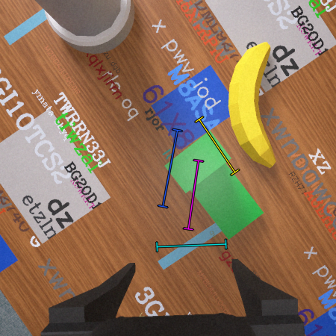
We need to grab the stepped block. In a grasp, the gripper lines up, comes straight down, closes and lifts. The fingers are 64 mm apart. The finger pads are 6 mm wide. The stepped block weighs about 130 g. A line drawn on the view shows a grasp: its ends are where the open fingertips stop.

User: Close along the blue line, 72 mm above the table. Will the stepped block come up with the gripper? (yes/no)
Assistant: no
